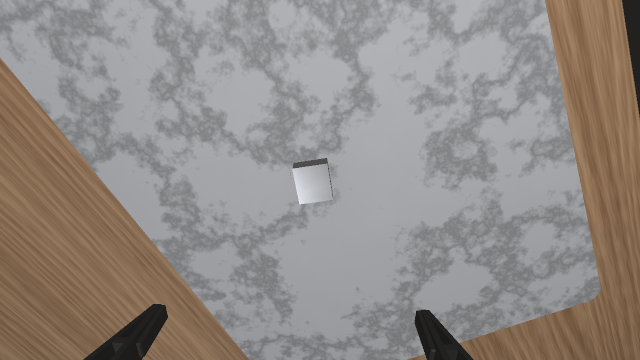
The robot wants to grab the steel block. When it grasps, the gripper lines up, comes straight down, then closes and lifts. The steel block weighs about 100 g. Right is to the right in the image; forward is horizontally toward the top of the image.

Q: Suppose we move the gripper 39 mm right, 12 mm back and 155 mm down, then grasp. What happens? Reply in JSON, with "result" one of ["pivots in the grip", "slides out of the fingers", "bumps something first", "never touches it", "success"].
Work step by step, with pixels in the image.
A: Open fingertips: (304, 179) and (408, 181)
Their height above the table: 6 mm
Way in: a finger hits the steel block at (303, 180).
Answer: {"result": "bumps something first"}

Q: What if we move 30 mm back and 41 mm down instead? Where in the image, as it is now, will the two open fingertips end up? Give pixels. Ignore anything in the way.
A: (216, 293) and (385, 296)

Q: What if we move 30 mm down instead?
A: (199, 258) and (396, 262)
